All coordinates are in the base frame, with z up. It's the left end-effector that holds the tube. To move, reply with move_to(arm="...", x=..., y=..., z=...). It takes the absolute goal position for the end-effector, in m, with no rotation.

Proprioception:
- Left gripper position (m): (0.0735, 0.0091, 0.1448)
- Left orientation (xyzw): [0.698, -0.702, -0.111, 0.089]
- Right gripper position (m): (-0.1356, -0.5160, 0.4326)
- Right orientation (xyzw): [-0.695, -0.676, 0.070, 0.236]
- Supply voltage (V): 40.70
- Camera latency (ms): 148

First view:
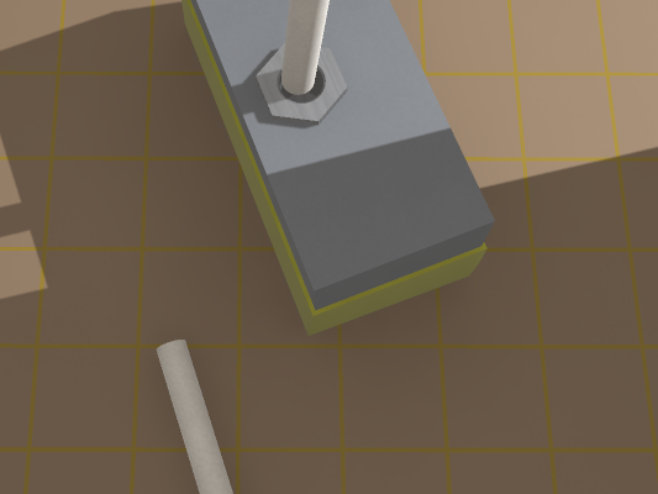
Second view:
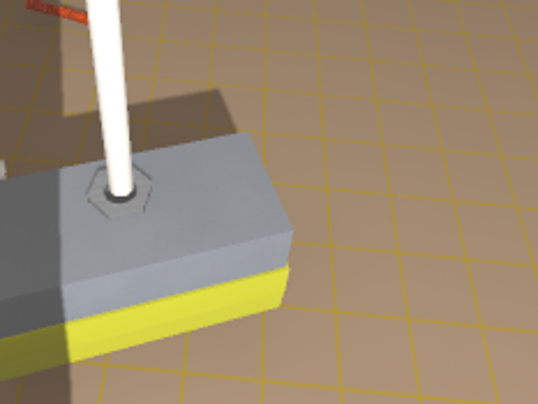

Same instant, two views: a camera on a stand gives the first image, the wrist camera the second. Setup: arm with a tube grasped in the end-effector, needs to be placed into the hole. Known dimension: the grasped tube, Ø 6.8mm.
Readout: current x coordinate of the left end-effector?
0.0735
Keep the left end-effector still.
move_to(arm="left", x=0.0735, y=0.0091, z=0.1448)
